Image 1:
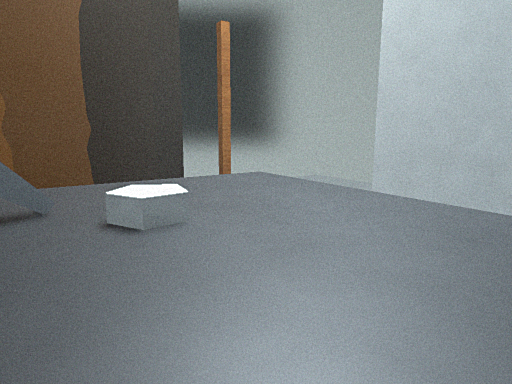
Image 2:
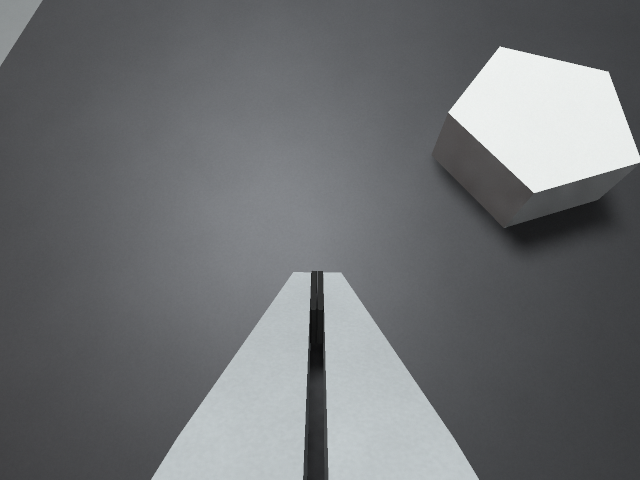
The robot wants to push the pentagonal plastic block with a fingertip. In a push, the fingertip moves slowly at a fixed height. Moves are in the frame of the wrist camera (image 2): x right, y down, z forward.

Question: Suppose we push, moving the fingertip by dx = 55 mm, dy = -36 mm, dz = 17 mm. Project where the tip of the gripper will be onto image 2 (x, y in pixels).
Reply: (488, 171)

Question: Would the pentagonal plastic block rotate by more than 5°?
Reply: No
